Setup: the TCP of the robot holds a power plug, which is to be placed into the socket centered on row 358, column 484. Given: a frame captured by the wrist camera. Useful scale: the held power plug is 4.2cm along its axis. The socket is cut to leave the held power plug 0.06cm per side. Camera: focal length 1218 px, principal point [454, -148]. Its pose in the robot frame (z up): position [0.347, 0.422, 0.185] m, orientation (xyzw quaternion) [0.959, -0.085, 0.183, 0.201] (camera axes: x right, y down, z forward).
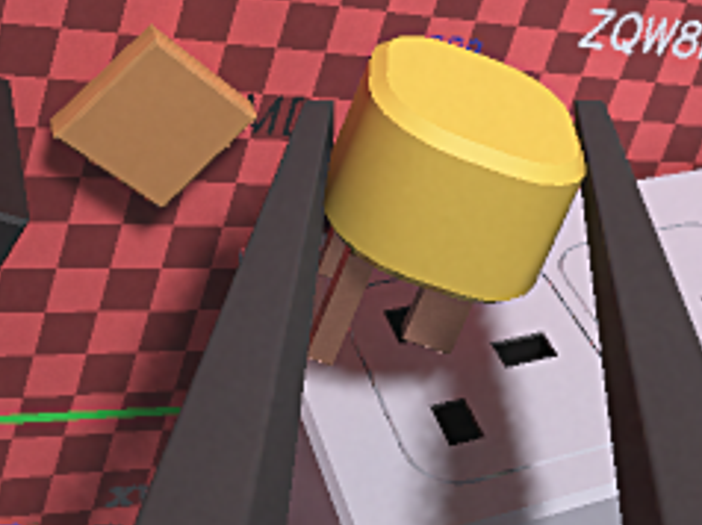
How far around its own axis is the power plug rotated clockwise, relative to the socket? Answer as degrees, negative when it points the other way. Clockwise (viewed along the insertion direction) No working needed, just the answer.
+23

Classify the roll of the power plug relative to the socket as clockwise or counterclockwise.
clockwise

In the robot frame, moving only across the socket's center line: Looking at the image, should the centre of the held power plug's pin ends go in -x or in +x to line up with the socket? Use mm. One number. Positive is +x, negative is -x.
+18.2

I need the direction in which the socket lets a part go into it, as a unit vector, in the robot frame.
[-0.21, -0.98, 0.00]

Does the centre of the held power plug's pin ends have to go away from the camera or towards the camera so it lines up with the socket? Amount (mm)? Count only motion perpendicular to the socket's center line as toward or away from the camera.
away, 7.4 mm

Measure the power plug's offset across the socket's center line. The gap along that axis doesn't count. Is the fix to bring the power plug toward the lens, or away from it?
Away from the lens, 7.4 mm.

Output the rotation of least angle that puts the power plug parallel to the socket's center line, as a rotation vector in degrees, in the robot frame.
[1, 0, 18]

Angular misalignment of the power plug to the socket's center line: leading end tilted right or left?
left

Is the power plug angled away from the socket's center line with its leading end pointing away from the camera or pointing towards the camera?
towards
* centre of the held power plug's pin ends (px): [381, 326]
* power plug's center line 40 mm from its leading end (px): [477, 106]
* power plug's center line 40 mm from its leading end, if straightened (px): [404, 107]
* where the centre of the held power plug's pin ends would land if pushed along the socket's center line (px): [375, 376]
